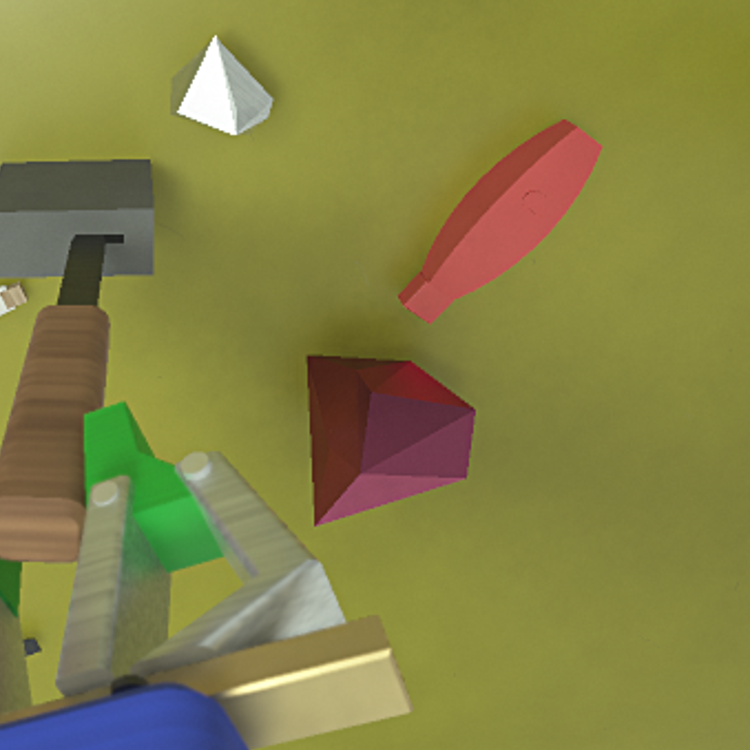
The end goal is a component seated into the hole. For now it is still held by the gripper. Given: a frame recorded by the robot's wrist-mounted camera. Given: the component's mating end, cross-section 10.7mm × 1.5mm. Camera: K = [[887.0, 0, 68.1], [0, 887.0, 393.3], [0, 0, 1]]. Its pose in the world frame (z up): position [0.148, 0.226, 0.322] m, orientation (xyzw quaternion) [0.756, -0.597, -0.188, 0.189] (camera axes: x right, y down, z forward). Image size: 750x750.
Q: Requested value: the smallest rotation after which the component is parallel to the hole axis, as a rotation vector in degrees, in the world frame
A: [2, -2, 0]
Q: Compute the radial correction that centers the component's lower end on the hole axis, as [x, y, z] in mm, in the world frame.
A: [-0.3, -4.8, 0.0]
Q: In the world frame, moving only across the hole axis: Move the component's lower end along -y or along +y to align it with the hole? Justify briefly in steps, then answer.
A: Move right ≈ 4.7 mm, along [0.15, -0.99, 0.00]
Move farther from the camera ≈ 1.0 mm, along [-0.99, -0.15, 0.00]
y: 4.7 × -0.99 + 1.0 × -0.15 = -4.8 mm
=> -y
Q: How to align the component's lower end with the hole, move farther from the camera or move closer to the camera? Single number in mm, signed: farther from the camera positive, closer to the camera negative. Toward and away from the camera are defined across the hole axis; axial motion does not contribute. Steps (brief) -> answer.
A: Tip at (89, 235), hole at (104, 239)
Gap along the axis ≈ 0.5 mm
Pushed straight in, it lands at (89, 235)
Its miss has a component of 3.0 px closer to the camera
Scale that way ≈ 2.99 px/mm
Offset = 3.0 / 2.99 = 1.0 mm
=> 1.0
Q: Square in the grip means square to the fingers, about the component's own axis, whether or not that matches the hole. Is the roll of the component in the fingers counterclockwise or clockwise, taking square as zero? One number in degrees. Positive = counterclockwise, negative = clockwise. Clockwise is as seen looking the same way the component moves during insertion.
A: -24
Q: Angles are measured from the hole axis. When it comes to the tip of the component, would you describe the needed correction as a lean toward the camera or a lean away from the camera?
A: Toward
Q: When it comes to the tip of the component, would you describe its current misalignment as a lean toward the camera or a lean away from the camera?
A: Away
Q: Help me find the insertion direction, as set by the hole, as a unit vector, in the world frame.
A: [0.00, 0.00, -1.00]
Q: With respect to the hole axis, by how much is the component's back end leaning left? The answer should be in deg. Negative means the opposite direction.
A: 1
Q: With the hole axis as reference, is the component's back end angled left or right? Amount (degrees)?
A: left, 1 degree
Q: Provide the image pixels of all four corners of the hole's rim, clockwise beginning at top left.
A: (84, 235), (123, 234), (123, 243), (85, 244)
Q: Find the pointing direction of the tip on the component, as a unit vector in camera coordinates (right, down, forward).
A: [0.08, -0.48, 0.87]
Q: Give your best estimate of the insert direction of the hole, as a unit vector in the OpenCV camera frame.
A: [0.06, -0.51, 0.86]
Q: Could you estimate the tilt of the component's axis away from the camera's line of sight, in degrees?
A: 19 degrees
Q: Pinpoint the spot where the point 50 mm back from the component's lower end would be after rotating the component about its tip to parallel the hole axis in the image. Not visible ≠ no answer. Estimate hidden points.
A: (82, 302)
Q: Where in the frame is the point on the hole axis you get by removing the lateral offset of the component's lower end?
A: (104, 240)
